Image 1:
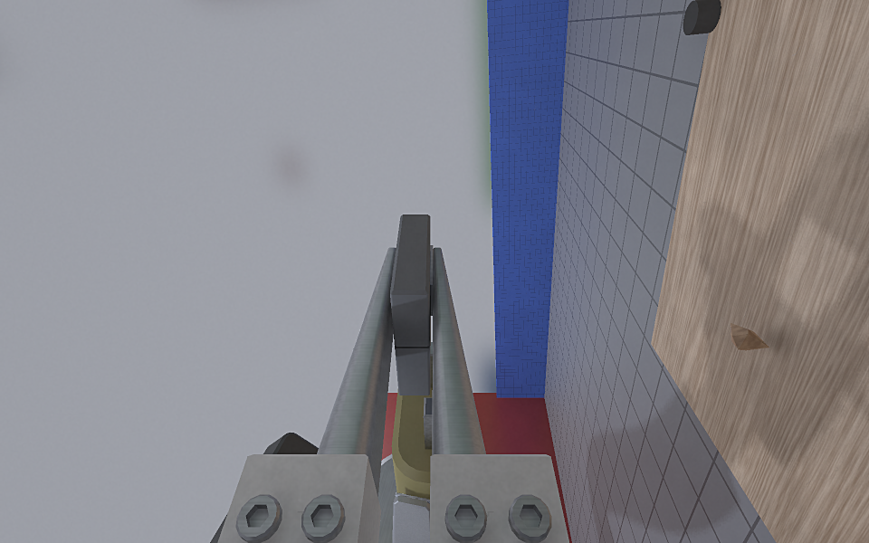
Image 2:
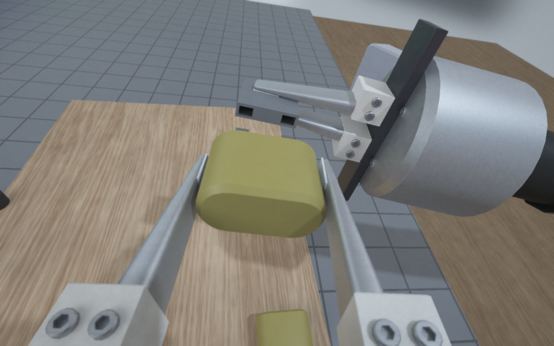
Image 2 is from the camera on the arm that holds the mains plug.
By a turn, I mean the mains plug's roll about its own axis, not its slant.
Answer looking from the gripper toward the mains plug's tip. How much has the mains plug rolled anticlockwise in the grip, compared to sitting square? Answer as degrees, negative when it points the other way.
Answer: -10.3
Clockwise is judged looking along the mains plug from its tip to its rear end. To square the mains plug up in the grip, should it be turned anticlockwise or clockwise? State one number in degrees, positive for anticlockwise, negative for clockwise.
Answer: -10.3
